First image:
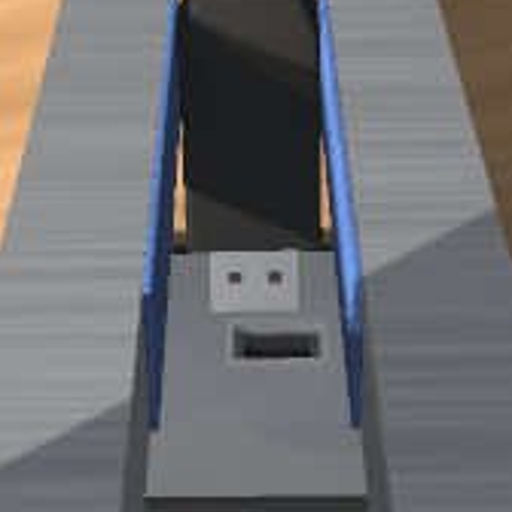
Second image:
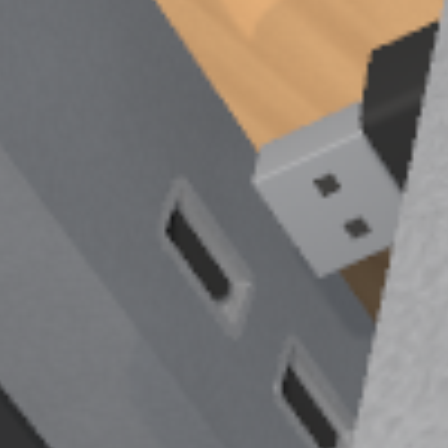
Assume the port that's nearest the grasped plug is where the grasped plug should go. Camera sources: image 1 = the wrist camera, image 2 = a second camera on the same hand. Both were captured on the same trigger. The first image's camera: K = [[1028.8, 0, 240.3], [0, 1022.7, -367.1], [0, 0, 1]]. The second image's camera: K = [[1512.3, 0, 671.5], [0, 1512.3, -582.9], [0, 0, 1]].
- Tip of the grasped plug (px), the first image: [256, 298]
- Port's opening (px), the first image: [276, 341]
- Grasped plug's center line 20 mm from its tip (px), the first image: [252, 174]
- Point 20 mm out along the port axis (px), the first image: [276, 233]
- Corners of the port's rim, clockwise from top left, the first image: [233, 325], [319, 324], [322, 357], [232, 359]
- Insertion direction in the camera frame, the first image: [0.02, 0.95, 0.31]
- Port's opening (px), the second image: [207, 257]
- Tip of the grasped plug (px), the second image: [288, 212]
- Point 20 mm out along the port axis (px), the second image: [402, 185]
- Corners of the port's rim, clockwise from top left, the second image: [181, 186], [248, 282], [234, 329], [163, 231]
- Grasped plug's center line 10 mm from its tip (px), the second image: [389, 167]
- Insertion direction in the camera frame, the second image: [-0.91, 0.40, 0.13]
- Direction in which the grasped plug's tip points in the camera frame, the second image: [-0.90, 0.43, 0.05]
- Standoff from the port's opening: 10.5 mm
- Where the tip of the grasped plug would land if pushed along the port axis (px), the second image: [185, 251]
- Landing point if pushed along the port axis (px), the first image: [256, 353]

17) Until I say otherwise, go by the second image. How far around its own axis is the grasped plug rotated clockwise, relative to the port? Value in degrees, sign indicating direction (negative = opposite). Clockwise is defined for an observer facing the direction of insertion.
0

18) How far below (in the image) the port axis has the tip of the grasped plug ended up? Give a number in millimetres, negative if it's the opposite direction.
-1.1

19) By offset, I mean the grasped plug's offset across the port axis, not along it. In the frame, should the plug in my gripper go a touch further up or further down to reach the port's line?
down

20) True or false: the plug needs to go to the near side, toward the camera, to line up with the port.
False

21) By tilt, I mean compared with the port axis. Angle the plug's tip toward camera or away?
away

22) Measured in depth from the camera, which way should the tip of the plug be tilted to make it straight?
Away from the camera

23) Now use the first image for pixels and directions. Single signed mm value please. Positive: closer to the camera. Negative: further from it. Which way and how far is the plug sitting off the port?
1.8

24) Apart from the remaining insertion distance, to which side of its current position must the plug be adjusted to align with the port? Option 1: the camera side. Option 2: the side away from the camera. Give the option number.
2
